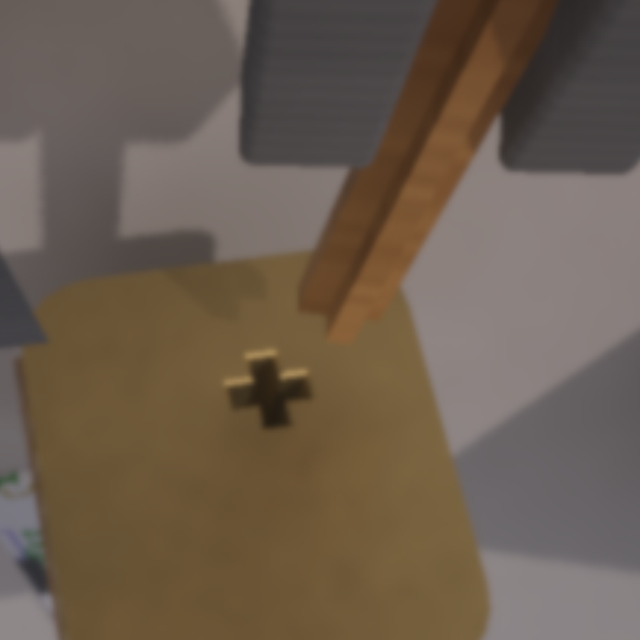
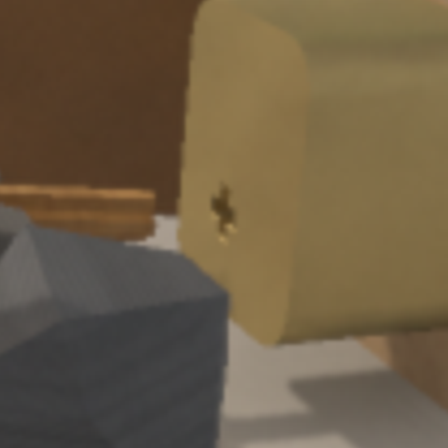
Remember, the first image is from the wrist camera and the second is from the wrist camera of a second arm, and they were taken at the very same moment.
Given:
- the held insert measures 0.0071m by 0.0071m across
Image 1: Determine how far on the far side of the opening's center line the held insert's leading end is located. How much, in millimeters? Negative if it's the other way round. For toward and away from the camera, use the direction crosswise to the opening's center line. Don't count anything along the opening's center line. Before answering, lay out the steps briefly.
Image 1: tip at (338, 305), opening at (269, 390)
Image 2: tip at (149, 216), opening at (223, 212)
Let g be the gap along the axis, d the offset away from image 1's camera, and s the offset to the right in image 1
s ≈ 3.9 mm
In image 1 it looks 8.0 mm out along the axis: 0.54 g + 0.84 d - 0.03 s = 8.0
In image 2 it looks 10.6 mm out along the axis: 0.91 g + 0.3 d + 0.3 s = 10.6
Solving: g = 9.1 mm, d = 3.8 mm
Final answer: 3.8
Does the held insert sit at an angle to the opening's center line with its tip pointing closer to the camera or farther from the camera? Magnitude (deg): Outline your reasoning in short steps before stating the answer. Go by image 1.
If it were straight, the held insert would be seen about 37° from end-on
It's seen about 36° from end-on
Its back end leans 37 - 36 = 1° closer to the camera, so its tip points farther from the camera
Final answer: farther, 1 deg
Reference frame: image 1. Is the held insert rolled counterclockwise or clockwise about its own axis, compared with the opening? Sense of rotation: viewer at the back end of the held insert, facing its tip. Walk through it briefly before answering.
Across its tip, its midline runs from (297, 300) to (379, 309)
Matched to the opening, that would run from (298, 308) to (378, 301)
So it's rolled about 12° clockwise
Final answer: clockwise
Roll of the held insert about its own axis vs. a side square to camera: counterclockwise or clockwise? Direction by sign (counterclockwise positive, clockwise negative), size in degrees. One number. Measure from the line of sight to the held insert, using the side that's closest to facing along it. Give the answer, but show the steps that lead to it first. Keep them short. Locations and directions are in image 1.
Across its tip, its midline runs from (297, 300) to (379, 309)
Square to the camera, that would run from (300, 285) to (375, 324)
So it's rolled about 23° counterclockwise
Final answer: 23
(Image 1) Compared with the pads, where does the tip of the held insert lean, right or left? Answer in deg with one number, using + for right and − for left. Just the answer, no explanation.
-8
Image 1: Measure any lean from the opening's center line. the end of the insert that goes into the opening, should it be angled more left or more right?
right
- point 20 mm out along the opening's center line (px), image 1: (302, 244)
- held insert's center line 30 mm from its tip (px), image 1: (479, 23)
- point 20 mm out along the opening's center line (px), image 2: (91, 221)
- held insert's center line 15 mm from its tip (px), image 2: (47, 212)
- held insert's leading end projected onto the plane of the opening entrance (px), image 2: (207, 212)
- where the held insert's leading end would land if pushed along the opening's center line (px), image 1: (320, 365)
